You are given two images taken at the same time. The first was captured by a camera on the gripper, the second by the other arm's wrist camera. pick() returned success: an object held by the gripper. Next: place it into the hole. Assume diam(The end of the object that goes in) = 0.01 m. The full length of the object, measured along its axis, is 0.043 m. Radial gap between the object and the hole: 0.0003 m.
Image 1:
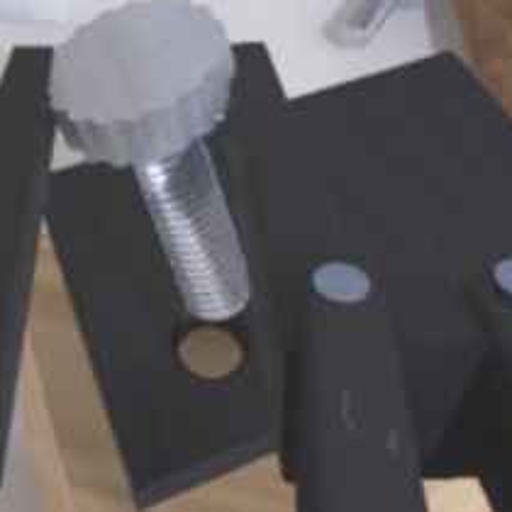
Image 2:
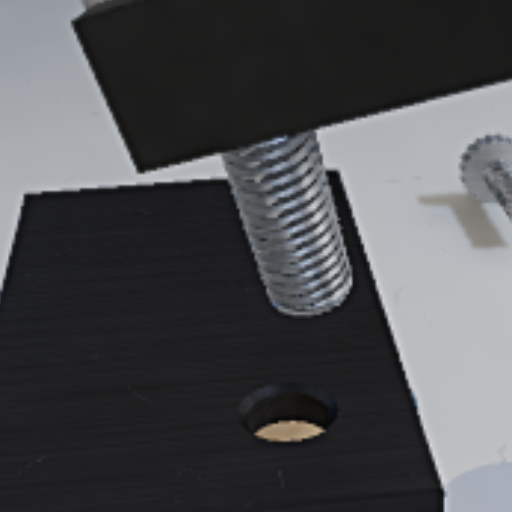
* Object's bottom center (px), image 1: (218, 291)
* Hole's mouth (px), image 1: (211, 339)
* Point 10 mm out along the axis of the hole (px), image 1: (213, 300)
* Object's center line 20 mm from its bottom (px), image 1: (181, 188)
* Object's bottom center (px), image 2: (310, 287)
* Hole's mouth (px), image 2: (288, 410)
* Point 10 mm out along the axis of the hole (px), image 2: (284, 342)
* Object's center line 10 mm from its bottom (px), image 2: (291, 221)
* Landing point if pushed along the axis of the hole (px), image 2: (315, 412)
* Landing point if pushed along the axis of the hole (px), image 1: (214, 362)
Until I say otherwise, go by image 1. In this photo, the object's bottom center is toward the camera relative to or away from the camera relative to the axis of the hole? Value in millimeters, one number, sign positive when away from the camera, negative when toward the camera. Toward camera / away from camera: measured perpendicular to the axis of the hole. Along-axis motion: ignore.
-3.4
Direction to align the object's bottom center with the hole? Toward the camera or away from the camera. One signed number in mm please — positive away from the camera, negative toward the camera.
3.4
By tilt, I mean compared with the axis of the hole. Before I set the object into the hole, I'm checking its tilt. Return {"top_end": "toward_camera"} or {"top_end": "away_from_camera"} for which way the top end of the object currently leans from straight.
{"top_end": "away_from_camera"}
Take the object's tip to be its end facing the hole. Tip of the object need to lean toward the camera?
No
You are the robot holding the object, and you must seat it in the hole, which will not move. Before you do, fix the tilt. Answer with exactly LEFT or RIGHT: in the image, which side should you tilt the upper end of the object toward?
RIGHT
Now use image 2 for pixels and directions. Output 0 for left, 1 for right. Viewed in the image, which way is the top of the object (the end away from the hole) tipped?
0
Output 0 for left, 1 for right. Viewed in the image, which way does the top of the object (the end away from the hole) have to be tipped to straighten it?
1
